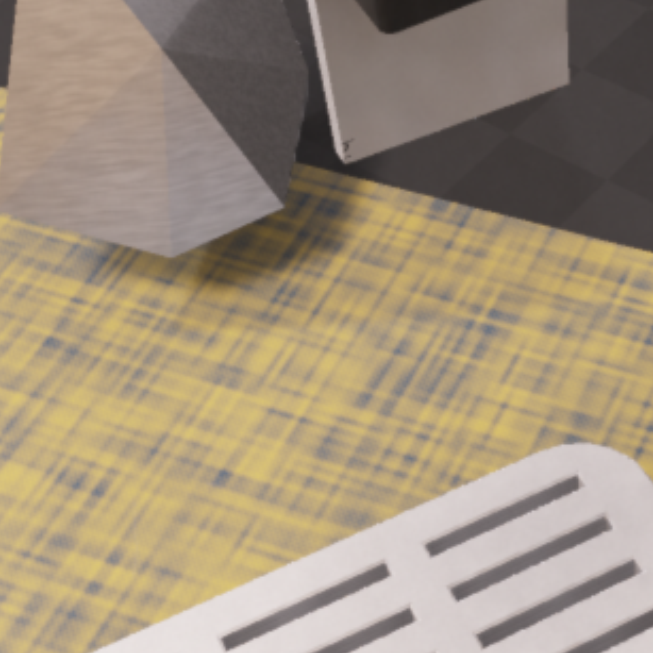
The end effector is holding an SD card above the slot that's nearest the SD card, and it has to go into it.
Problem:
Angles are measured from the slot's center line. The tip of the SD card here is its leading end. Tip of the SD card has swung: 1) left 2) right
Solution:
1
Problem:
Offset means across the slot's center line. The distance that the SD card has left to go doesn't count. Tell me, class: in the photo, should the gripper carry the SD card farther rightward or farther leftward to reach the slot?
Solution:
It should carry it farther rightward.
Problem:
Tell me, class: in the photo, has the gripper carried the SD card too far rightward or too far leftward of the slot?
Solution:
It has carried it too far leftward.
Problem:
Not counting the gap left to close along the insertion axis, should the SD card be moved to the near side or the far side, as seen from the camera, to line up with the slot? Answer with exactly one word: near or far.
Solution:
far
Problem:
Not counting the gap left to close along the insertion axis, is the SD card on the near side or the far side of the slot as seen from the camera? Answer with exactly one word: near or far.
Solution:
near
